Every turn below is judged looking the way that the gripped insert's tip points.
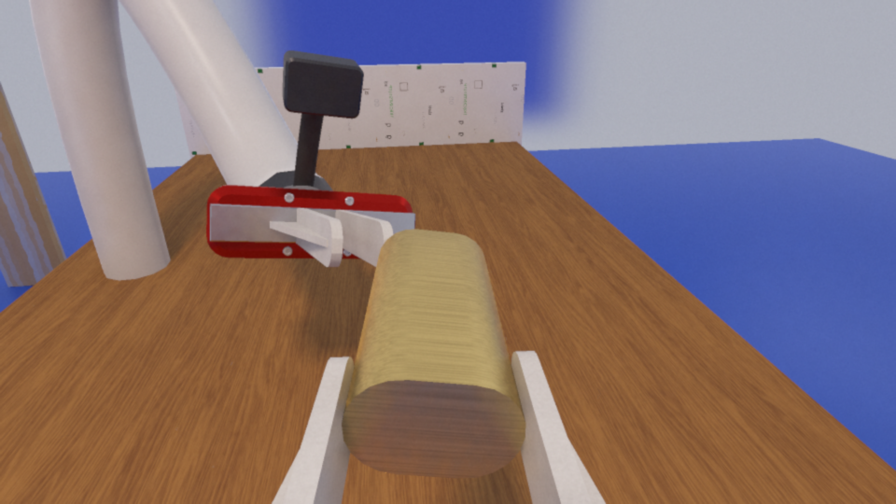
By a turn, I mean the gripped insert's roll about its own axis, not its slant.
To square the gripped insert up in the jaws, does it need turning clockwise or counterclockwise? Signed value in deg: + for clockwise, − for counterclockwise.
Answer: -8
